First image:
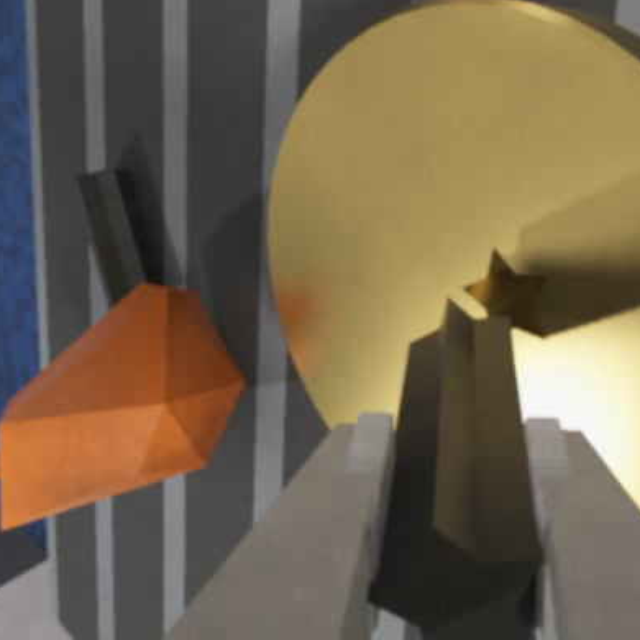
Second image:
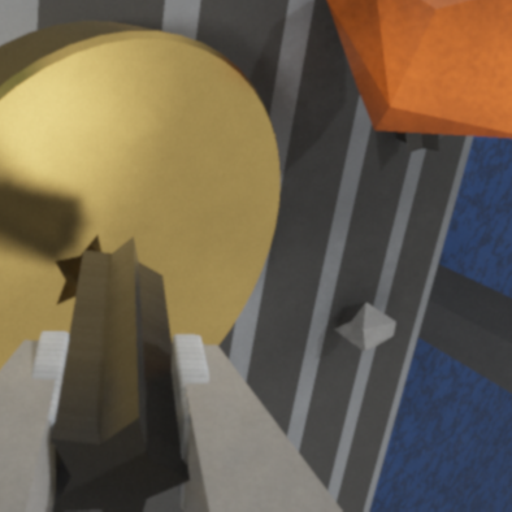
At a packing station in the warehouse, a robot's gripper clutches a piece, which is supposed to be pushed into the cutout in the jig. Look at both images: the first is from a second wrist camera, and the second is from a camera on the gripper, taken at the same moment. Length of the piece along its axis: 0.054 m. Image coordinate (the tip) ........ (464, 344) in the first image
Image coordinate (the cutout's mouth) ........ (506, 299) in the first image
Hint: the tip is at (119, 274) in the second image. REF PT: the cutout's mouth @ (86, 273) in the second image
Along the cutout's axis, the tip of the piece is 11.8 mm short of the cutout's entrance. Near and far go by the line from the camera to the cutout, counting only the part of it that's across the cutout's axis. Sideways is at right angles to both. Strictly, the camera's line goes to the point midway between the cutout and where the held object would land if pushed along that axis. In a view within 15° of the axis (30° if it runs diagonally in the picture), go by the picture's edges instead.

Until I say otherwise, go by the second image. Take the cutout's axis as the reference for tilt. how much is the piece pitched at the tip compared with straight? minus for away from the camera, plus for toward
-25°
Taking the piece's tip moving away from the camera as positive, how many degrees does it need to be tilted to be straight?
-25°
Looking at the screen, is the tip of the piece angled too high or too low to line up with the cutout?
Too high
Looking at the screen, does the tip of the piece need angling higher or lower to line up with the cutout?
Lower
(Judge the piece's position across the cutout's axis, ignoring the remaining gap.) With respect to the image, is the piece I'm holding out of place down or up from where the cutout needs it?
up
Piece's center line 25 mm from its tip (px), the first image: (463, 431)
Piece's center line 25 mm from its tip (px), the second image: (117, 342)
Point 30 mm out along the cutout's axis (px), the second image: (155, 344)
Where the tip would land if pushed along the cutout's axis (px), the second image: (94, 251)
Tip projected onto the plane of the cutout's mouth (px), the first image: (496, 323)
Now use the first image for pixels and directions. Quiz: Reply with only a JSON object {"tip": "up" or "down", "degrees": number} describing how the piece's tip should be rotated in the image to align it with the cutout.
{"tip": "down", "degrees": 24}
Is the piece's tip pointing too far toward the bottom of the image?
No
